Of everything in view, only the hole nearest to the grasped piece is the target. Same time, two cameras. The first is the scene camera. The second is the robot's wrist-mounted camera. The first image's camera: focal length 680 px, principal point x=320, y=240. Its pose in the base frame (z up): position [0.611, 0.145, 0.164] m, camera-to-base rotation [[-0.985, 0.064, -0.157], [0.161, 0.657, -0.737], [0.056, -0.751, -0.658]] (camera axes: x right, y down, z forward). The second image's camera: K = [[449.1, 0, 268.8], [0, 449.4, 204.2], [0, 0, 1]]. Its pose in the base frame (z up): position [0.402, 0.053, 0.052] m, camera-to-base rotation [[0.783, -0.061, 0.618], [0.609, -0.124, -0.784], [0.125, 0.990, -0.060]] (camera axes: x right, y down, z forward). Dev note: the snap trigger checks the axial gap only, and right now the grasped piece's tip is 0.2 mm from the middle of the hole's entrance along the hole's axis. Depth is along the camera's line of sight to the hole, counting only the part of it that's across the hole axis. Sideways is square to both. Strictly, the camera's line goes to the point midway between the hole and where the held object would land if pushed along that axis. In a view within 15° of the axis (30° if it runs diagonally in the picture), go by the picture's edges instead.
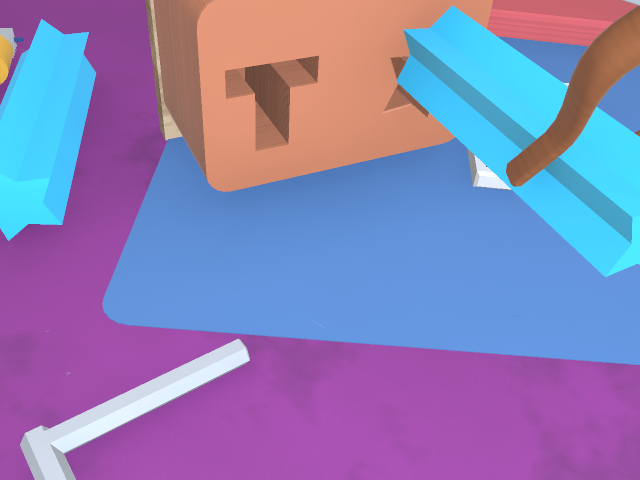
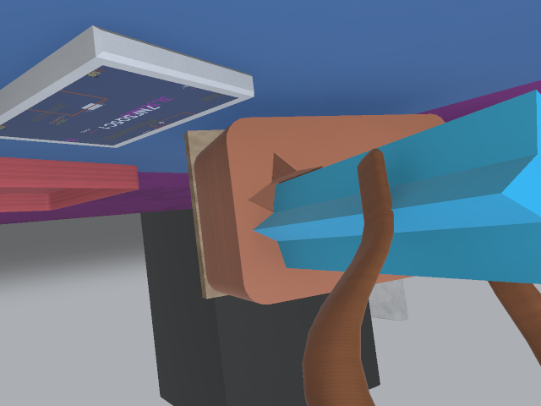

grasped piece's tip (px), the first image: x=432, y=50
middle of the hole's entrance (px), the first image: x=422, y=79
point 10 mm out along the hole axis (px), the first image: x=436, y=91
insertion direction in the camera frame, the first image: [-0.42, -0.61, 0.67]
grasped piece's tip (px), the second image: x=292, y=224
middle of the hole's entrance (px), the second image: x=293, y=195
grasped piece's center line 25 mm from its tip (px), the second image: x=322, y=220
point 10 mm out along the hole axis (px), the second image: x=304, y=192
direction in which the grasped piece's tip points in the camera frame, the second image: [-0.38, 0.10, 0.92]
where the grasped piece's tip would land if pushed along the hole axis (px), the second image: x=292, y=224
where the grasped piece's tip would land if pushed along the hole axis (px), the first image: x=432, y=50
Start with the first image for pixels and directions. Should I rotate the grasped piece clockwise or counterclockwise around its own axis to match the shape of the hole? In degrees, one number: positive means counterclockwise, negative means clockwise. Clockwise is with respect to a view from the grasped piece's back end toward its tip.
-0.5
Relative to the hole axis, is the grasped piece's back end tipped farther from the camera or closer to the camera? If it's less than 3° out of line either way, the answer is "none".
none
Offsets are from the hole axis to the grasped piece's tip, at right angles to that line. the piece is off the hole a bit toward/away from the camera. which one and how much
toward, 6.1 mm
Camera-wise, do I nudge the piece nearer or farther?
farther
